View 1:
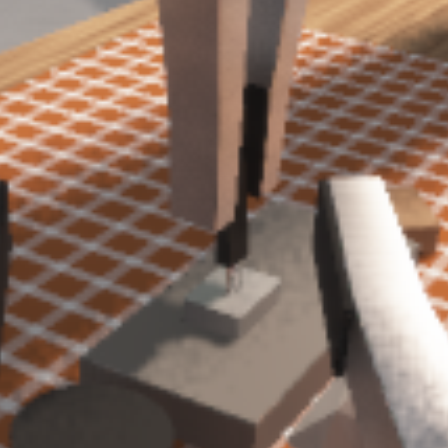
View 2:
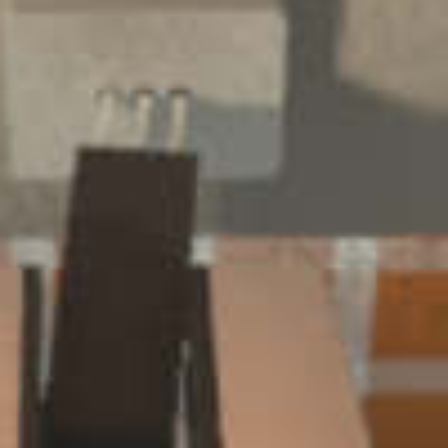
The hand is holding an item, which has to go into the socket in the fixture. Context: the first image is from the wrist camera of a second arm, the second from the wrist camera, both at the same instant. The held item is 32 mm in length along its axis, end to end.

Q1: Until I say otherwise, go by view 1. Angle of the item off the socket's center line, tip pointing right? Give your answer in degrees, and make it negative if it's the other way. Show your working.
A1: Tip at (234, 287)
10 mm back along its center line: (232, 246)
If it were straight, that would be at (236, 249)
The difference has a component of 4.1 px left
At about 4.43 px/mm, that's 4.1 / 4.43 = 0.9 mm
Its tail end leans asin(0.9 / 10) = 5° that way, so its tip points right
Answer: +5
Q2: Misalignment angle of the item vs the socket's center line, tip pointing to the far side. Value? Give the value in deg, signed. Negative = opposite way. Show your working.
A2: If it were straight, the item would be seen about 59° from end-on
It's seen about 68° from end-on
Its tail end leans 68 - 59 = 9° to the far side, so its tip points to the near side
Answer: -9
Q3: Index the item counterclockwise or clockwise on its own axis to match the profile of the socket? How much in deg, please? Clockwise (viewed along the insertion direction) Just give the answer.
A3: 1° counterclockwise
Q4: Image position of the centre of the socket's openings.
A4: (233, 289)
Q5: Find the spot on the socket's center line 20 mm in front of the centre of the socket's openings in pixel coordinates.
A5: (238, 211)
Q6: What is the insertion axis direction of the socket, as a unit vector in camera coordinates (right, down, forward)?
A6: [-0.02, 0.92, 0.40]
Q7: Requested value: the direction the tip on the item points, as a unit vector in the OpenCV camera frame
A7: [0.06, 0.97, 0.24]
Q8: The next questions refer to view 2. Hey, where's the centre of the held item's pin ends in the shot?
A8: (144, 99)
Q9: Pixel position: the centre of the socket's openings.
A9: (144, 97)
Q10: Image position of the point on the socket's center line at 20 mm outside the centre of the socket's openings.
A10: (150, 273)
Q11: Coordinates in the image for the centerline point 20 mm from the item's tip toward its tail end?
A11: (122, 307)
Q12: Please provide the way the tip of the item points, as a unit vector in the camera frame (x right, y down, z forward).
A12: [0.10, -0.71, 0.70]
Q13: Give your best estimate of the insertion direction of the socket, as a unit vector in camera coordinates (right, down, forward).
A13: [0.01, -0.59, 0.80]
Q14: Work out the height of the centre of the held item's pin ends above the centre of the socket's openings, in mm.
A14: 0.5
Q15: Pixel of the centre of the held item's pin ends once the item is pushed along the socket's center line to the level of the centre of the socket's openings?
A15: (144, 95)
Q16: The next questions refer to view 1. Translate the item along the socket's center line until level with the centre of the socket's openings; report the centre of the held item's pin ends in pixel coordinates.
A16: (233, 289)
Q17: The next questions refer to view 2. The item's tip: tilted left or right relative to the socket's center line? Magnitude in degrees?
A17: 6° right
